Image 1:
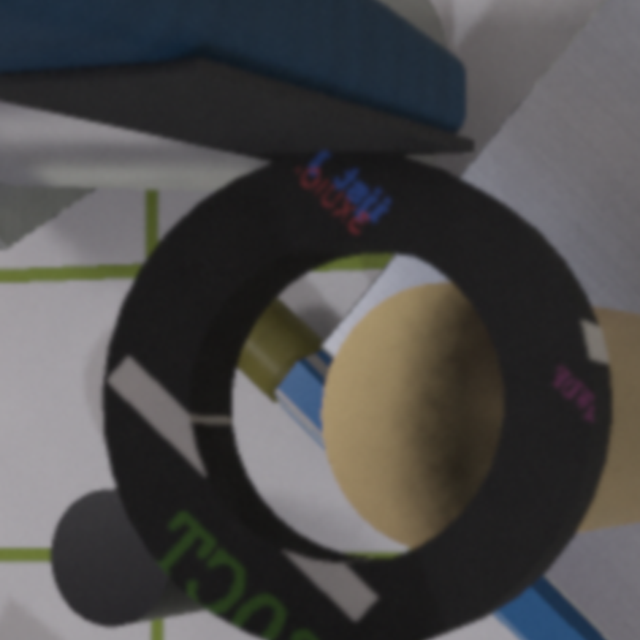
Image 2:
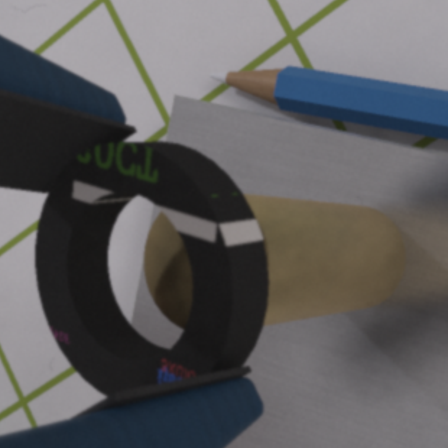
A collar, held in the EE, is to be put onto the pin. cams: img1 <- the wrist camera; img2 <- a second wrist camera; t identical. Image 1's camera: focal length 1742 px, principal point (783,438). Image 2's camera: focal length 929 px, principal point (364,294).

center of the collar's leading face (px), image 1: (379,405)
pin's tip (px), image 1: (442,417)
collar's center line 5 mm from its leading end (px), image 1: (359,403)
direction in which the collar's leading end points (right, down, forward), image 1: [0.08, 0.01, 1.00]
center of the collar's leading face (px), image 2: (167,270)
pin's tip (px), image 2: (204,262)
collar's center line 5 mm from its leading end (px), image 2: (143,274)
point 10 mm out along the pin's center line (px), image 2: (168,264)
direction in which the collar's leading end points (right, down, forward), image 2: [0.51, -0.15, 0.85]
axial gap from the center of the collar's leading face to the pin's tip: 11.2 mm
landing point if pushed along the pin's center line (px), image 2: (207,268)
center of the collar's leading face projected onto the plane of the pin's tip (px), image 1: (442,406)
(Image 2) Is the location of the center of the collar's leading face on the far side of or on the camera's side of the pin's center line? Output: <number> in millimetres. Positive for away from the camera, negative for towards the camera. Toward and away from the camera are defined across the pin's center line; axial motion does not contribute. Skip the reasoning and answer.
-0.4
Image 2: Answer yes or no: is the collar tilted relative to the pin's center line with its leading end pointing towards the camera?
yes
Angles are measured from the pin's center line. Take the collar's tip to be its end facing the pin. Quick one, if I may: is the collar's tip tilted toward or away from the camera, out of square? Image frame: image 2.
Toward
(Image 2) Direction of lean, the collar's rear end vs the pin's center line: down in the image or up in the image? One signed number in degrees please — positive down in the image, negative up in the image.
5.7
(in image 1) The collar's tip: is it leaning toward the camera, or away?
away
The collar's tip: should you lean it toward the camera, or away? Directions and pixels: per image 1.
toward
